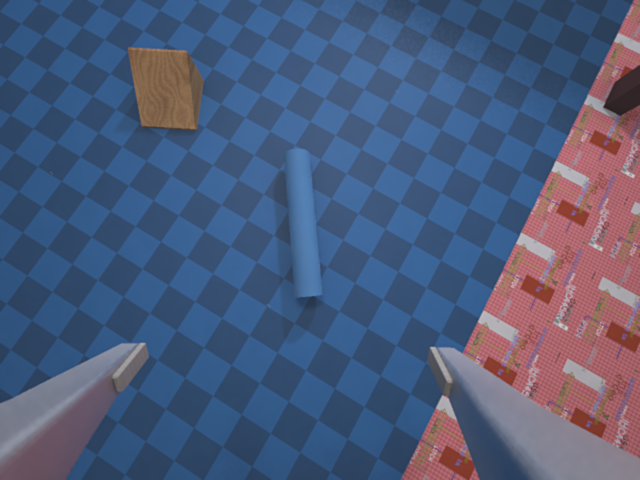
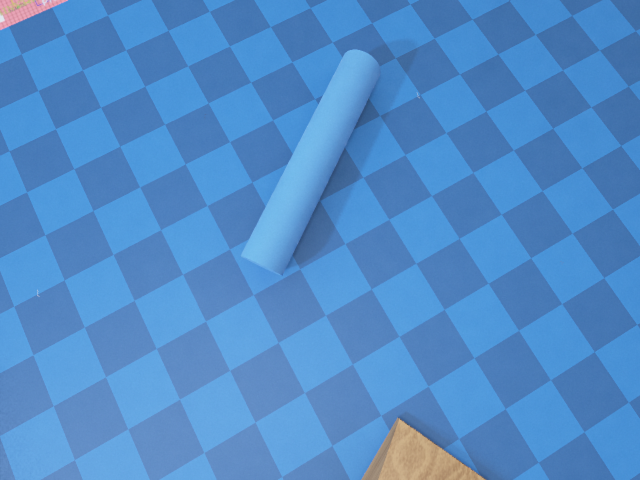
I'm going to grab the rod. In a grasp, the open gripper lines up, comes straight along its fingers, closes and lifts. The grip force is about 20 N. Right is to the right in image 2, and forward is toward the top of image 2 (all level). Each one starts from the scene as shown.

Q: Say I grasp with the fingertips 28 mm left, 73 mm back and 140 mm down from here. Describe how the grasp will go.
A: It's held firmly, and lifts cleanly.

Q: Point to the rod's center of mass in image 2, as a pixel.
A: (314, 160)

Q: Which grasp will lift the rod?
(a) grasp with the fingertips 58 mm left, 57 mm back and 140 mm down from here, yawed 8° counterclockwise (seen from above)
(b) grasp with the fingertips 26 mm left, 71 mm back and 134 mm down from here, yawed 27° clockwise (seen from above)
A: (a)

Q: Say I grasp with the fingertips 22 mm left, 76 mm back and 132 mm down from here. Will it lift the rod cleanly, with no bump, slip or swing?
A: No.
